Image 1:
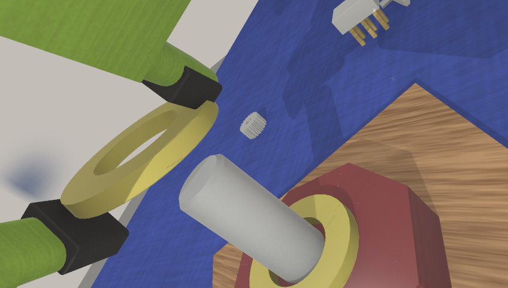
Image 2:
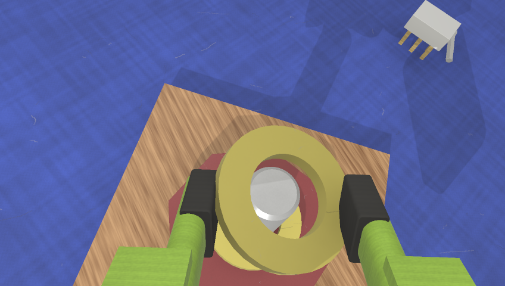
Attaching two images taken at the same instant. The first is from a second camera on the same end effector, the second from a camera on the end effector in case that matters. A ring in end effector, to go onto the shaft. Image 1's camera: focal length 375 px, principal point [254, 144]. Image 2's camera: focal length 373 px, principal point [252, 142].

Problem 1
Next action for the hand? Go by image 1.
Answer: Swing the ring's tail end 13.9° toward the bottom of the picture and 4.5° away from the viewer, pivoting on its leading end. Move the ring 3.5 mm toward the top of the picture and 8.6 mm away from the viewer. Then push it straight on.
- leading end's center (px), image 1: [147, 154]
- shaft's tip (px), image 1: [197, 178]
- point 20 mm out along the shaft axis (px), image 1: [154, 146]
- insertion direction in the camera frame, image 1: [0.71, 0.60, 0.37]
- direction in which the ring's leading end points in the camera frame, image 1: [0.52, 0.76, 0.39]
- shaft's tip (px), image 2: [273, 191]
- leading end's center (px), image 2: [282, 198]
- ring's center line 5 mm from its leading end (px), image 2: [288, 195]
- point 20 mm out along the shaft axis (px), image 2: [284, 177]
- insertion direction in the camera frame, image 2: [-0.15, 0.41, 0.90]
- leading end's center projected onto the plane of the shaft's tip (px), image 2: [271, 211]
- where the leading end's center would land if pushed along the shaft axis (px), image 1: [198, 190]
